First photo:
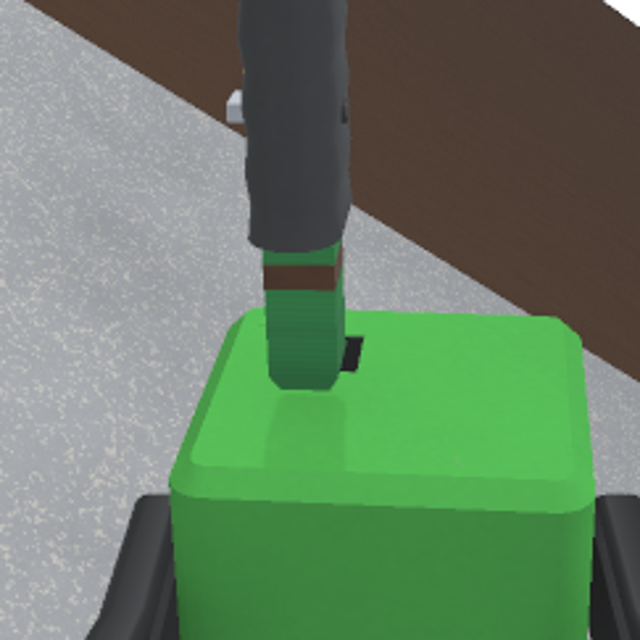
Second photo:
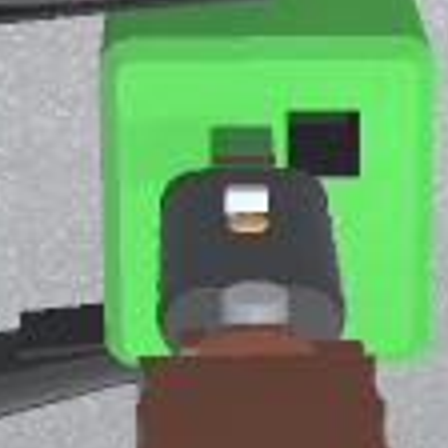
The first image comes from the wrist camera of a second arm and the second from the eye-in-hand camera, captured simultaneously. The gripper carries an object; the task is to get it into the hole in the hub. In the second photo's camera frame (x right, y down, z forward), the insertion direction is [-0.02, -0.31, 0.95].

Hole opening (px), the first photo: (323, 352)
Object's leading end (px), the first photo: (308, 378)
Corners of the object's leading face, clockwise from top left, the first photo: (288, 366), (335, 367), (329, 390), (281, 389)
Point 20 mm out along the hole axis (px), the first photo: (317, 127)
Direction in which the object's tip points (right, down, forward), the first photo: [0.02, 0.93, 0.36]
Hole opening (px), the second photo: (323, 144)
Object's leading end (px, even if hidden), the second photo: (240, 149)
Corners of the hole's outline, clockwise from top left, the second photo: (288, 111), (358, 110), (358, 176), (288, 177)
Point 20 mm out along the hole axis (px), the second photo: (338, 233)
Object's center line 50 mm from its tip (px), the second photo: (258, 415)
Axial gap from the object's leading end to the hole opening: 1.6 mm
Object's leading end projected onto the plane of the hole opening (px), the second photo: (239, 143)
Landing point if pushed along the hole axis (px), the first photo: (309, 395)
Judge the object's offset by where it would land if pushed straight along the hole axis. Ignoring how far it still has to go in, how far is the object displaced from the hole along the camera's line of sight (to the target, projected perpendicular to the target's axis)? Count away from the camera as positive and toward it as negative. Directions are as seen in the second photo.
-0.9 mm
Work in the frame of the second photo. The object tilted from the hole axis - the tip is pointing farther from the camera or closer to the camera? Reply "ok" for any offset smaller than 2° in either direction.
ok
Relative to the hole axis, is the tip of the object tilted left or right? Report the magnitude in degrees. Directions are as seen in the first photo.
Right, 1°
